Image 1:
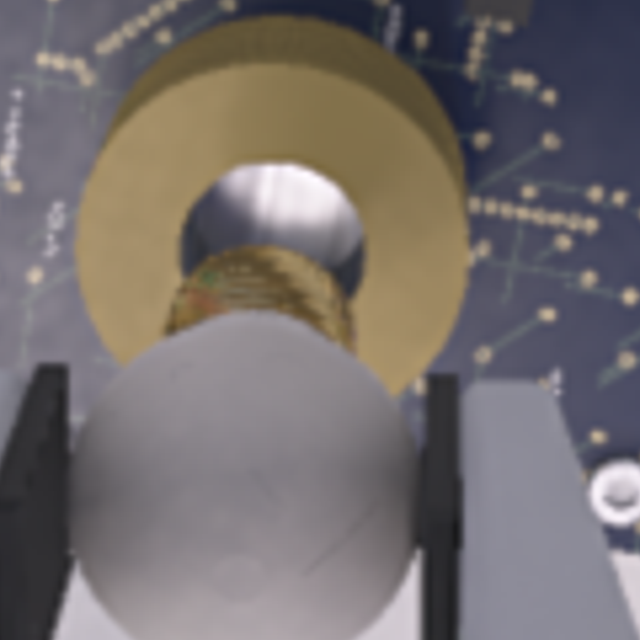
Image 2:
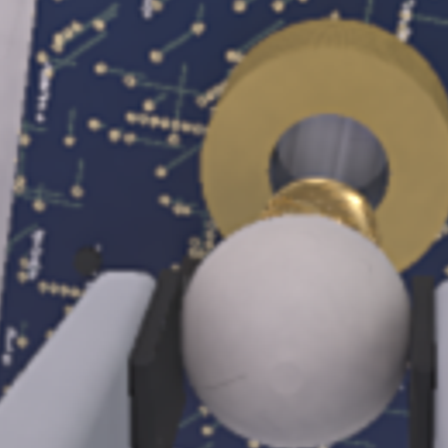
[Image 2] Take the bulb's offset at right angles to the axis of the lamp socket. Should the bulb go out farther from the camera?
No

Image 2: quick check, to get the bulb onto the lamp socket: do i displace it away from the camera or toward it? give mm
toward the camera, 0.8 mm

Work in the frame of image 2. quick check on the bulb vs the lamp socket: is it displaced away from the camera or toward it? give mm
away from the camera, 0.8 mm

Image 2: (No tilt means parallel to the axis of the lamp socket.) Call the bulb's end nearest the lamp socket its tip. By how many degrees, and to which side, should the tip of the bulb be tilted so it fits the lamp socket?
2° to the left
